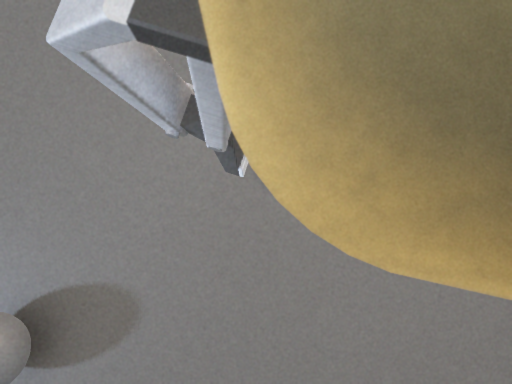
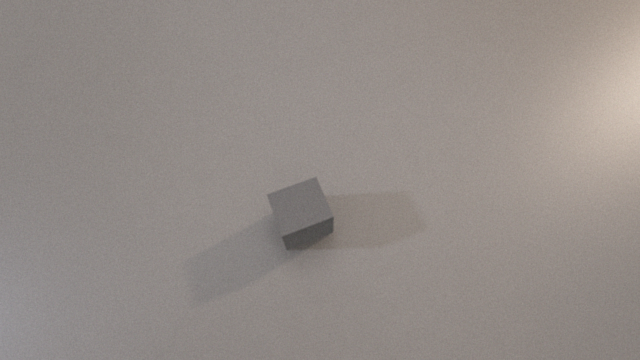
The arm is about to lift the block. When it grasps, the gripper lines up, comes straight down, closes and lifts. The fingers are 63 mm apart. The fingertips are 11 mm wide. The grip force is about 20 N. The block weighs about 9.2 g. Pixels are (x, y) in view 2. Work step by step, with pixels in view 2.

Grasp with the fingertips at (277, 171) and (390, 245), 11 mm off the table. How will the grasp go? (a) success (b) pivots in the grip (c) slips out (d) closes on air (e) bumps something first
Way in: clear.
The fingers overlap it by 11 mm from their tips.
They meet a corner or a slope.
That's too steep for friction to hold.
Answer: c
